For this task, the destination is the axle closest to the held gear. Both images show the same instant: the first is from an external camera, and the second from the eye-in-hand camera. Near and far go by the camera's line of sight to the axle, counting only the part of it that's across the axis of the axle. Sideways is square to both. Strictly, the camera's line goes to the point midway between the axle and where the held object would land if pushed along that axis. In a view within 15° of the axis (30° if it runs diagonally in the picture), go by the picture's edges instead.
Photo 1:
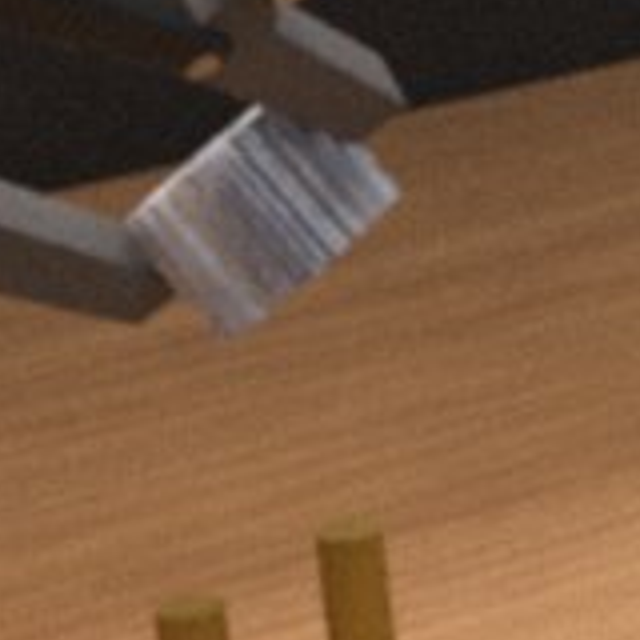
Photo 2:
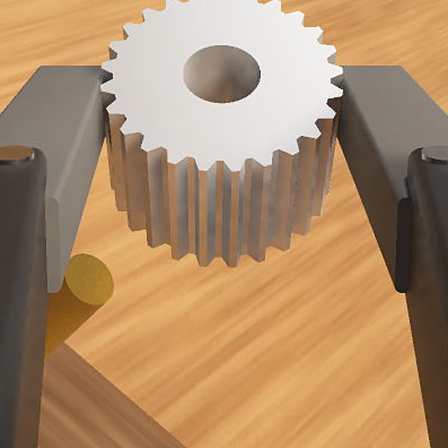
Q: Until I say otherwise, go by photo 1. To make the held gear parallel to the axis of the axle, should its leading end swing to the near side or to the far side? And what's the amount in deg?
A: Far side, 7 degrees

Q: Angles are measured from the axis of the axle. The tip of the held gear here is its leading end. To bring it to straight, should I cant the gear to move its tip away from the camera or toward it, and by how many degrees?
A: Tip away from the camera, 7°

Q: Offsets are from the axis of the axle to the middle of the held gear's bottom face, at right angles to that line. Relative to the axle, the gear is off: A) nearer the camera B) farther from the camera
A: A

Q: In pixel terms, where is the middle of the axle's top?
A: [348, 530]

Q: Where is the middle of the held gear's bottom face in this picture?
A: [311, 267]

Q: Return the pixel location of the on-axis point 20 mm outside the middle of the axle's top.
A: [332, 395]

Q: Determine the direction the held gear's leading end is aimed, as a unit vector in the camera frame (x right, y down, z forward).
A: [0.64, 0.76, 0.04]

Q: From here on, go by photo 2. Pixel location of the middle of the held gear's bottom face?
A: [220, 172]

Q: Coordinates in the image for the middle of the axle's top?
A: [89, 278]

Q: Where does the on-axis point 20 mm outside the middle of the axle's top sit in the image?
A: [150, 219]

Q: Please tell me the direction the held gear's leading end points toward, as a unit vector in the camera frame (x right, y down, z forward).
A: [0.00, 0.71, 0.70]

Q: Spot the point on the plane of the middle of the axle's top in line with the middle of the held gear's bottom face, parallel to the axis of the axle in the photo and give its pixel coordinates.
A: [88, 297]

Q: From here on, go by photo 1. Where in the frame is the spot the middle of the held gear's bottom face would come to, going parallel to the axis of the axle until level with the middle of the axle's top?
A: [343, 538]

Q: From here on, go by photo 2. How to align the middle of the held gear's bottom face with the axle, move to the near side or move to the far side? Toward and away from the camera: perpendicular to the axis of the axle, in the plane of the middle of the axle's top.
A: Far side

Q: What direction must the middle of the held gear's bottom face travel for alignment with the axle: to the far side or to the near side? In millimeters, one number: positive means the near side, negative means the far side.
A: -3
